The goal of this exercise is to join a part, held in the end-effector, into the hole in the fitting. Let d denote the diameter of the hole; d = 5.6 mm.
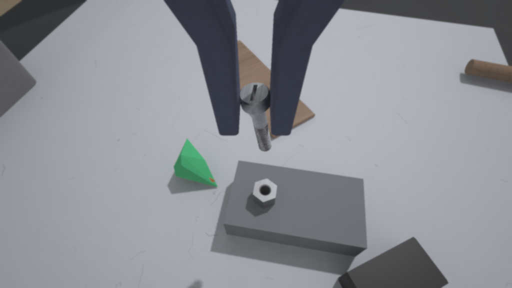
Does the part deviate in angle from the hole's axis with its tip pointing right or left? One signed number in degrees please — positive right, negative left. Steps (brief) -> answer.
Tip at [265, 146]
20 mm back along its center line: [258, 112]
If it were straight, that would be at [267, 112]
The difference has a component of 8.8 px left
At about 3.08 px/mm, that's 8.8 / 3.08 = 2.9 mm
Its upper end leans asin(2.9 / 20) = 8° that way, so its tip points right
Answer: 8
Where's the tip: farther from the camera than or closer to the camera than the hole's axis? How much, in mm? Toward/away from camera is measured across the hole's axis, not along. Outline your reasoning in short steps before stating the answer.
Tip at [265, 146], hole at [265, 189]
Gap along the axis ≈ 47.7 mm
Pushed straight in, it lands at [262, 196]
Its miss has a component of 6.6 px closer to the camera
Scale that way ≈ 1.74 px/mm
Offset = 6.6 / 1.74 = 3.8 mm
Answer: 3.8 mm closer
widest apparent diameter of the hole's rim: 10 px
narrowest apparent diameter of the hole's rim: 9 px
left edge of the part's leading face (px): [259, 146]
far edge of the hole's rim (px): [265, 185]
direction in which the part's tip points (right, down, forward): [0.14, 0.56, 0.82]
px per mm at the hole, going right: 1.9
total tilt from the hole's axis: 8°
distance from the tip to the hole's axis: 3.9 mm
